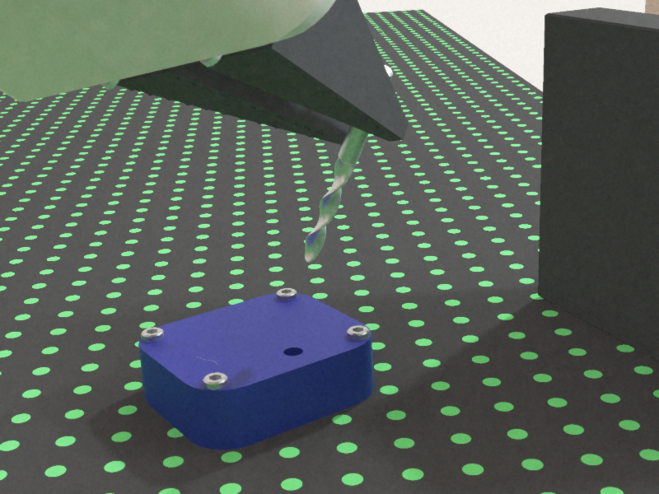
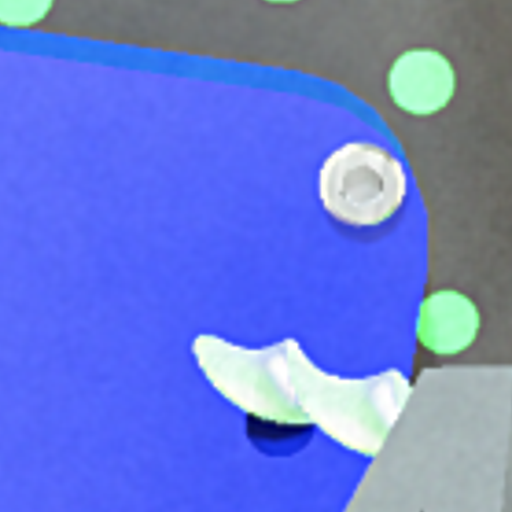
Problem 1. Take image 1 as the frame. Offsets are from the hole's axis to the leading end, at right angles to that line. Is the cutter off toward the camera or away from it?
away

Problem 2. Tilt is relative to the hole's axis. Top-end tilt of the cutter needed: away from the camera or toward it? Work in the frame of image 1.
The top end needs tilting 20° away from the camera.

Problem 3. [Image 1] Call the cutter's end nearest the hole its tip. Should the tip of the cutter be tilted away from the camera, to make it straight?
No

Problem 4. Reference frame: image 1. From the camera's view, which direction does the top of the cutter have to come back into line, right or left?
Left

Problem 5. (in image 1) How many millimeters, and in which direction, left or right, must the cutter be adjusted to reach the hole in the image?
5.3 mm, left
